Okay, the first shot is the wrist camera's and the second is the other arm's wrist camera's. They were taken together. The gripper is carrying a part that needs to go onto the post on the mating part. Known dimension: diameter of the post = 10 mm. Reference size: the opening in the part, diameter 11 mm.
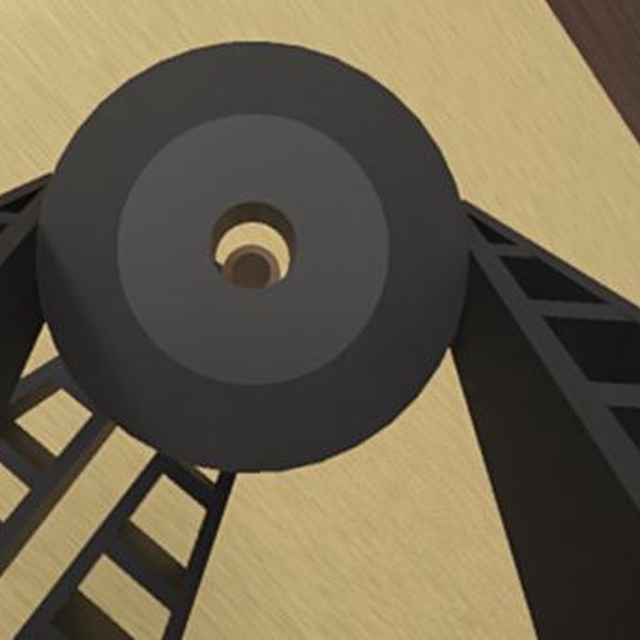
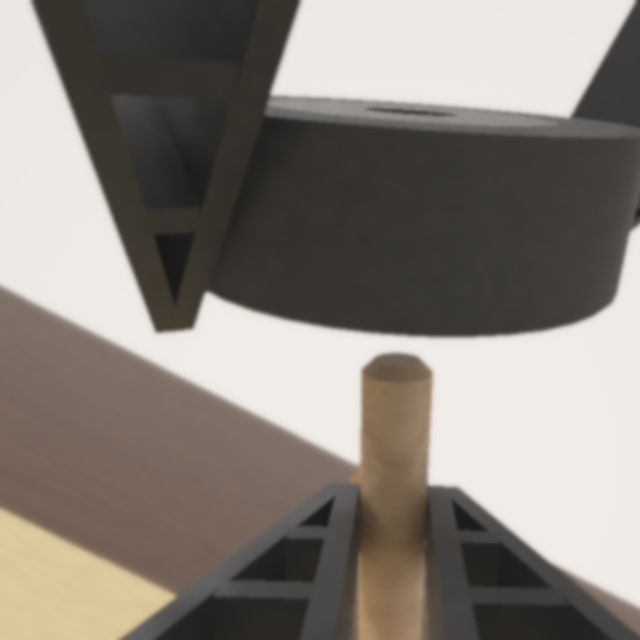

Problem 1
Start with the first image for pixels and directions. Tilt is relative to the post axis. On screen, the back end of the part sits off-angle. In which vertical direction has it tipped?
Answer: Down
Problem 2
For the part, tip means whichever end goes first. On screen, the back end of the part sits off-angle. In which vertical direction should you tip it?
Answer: Up
